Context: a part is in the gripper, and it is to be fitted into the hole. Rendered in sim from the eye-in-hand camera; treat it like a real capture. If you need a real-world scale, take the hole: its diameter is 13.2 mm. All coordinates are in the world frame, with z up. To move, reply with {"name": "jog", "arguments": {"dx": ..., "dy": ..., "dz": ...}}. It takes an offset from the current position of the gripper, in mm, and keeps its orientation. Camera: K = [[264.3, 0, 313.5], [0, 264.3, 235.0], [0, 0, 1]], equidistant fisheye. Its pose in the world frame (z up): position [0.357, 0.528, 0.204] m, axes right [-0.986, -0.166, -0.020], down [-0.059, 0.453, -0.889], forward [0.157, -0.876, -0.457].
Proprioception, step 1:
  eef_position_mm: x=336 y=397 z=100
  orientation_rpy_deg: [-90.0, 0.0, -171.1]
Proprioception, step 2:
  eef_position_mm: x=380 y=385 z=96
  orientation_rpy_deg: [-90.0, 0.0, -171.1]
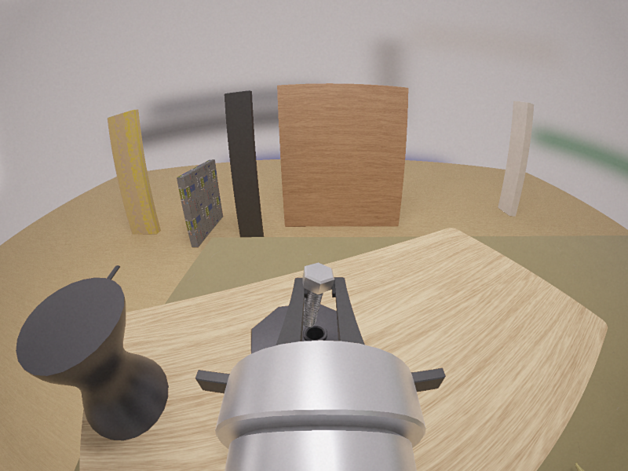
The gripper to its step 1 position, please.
{"name": "jog", "arguments": {"dx": -44, "dy": 12, "dz": 4}}

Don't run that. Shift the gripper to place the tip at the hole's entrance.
{"name": "jog", "arguments": {"dx": -6, "dy": 1, "dz": -10}}
